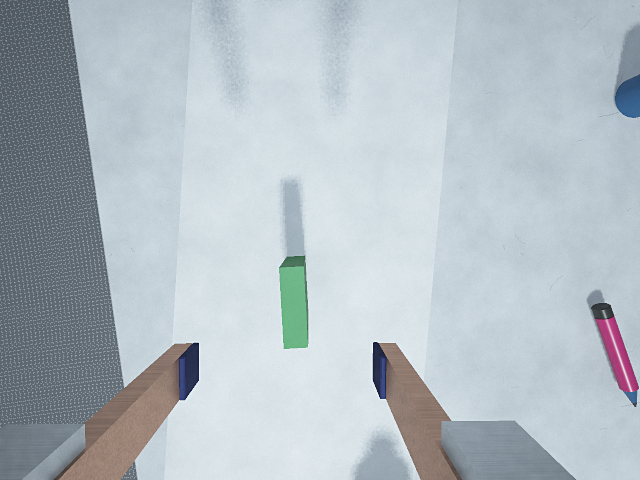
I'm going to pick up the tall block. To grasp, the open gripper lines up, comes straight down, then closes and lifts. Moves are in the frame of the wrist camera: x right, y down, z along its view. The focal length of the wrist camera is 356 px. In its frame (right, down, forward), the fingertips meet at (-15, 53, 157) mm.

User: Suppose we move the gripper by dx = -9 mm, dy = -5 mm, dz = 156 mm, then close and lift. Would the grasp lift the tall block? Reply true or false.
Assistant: true

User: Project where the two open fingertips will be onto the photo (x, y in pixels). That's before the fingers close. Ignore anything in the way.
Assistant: (249, 294) and (336, 294)
